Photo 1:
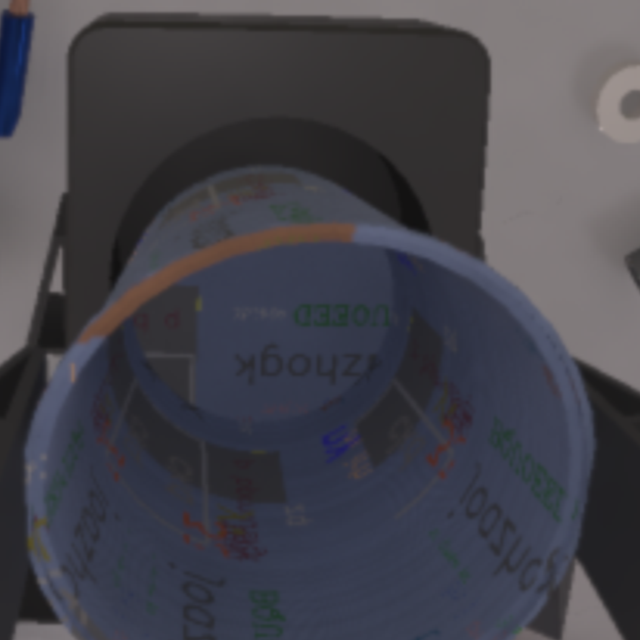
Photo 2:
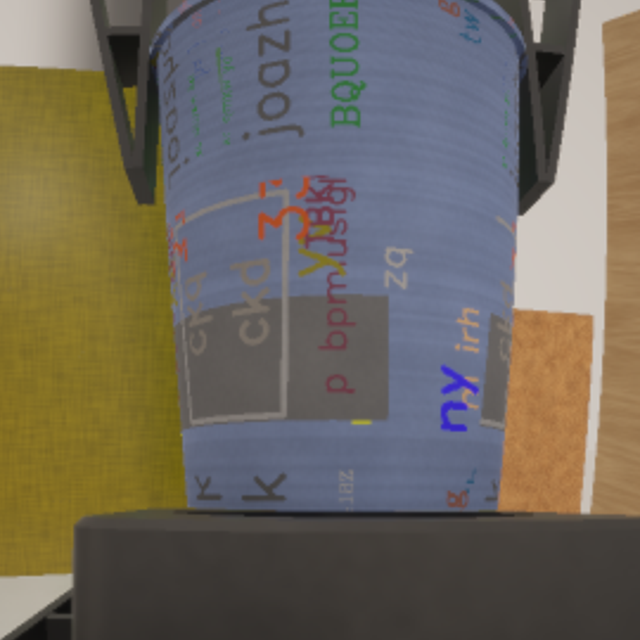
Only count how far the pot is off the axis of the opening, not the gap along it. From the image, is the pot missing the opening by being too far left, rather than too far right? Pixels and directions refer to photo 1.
Yes

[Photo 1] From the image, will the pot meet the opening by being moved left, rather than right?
No

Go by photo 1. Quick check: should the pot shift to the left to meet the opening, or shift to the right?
It should shift to the right.

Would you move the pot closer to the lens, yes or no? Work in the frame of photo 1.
Yes

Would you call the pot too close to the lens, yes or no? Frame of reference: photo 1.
No

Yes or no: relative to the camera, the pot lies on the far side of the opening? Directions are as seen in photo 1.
Yes
